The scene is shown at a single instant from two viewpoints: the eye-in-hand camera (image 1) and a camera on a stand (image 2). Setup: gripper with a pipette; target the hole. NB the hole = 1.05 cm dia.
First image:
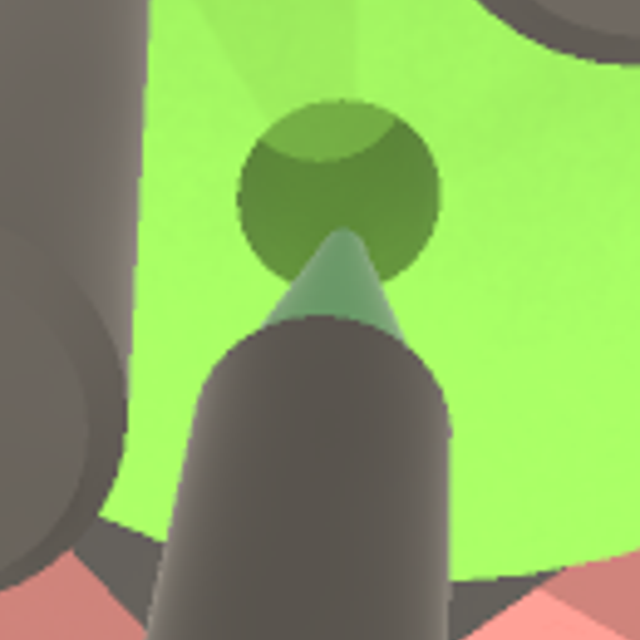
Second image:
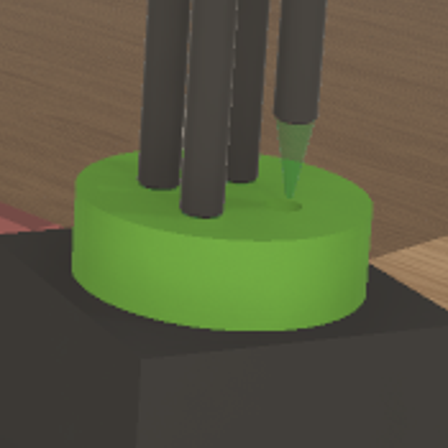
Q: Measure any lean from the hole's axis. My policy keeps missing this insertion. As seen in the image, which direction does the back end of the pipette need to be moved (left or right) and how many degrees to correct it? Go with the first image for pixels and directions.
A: Right, 5 degrees
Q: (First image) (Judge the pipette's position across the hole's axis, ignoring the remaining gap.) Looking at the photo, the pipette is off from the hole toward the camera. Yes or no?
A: No
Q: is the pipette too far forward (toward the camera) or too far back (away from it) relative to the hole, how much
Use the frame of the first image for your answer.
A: too far back, 1.7 mm
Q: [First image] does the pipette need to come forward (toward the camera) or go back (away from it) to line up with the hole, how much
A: forward, 1.7 mm
